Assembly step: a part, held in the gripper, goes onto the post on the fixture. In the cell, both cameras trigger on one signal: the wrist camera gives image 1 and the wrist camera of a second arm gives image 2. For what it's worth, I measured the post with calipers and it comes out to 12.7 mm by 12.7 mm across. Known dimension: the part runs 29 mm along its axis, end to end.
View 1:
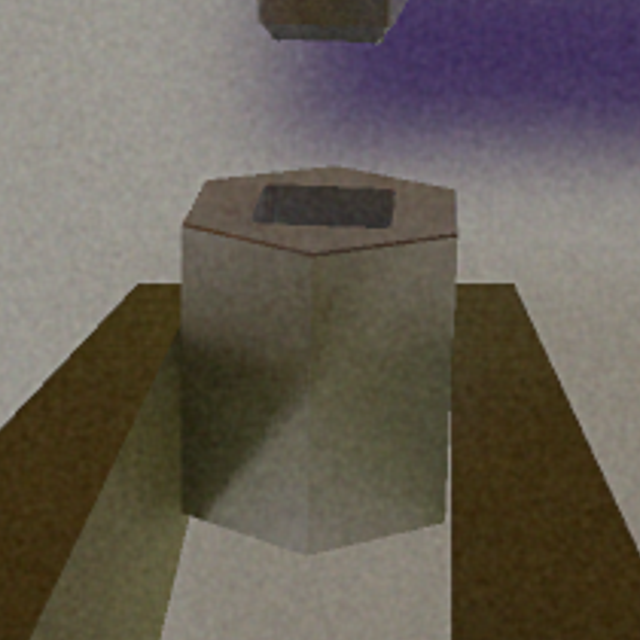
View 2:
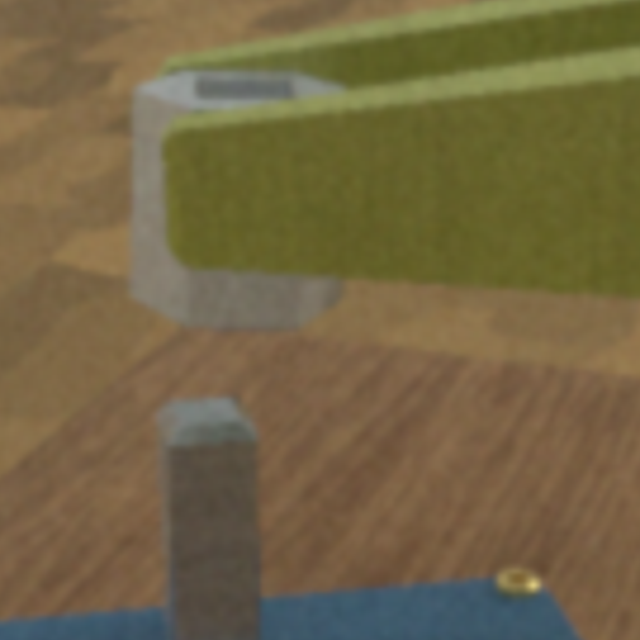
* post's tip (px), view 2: (206, 411)
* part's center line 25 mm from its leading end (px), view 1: (320, 445)
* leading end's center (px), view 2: (237, 299)
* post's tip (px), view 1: (335, 30)
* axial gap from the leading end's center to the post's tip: 16.1 mm
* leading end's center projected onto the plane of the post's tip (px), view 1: (323, 42)
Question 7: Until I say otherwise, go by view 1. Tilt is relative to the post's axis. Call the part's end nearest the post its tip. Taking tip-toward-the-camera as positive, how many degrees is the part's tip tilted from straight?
-3 degrees
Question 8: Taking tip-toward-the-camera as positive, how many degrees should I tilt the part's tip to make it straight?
3 degrees
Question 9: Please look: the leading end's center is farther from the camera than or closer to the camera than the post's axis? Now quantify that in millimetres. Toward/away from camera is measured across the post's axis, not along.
closer, 4.6 mm
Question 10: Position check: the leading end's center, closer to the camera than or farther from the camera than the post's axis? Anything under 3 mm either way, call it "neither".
closer
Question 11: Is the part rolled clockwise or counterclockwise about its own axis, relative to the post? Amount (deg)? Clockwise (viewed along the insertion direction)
clockwise, 6°
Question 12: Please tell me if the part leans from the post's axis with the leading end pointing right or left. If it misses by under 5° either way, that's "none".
none
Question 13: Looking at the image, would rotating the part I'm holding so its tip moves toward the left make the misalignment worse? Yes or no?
No
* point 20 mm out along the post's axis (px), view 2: (202, 275)
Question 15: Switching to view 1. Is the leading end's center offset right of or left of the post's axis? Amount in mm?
left, 1.1 mm
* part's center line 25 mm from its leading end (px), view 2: (243, 120)
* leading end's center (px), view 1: (325, 205)
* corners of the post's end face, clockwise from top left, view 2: (164, 399), (237, 394), (249, 423), (173, 429)
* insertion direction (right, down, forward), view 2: [0.03, 0.94, 0.34]
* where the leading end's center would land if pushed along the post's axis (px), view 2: (239, 407)
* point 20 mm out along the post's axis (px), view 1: (337, 226)
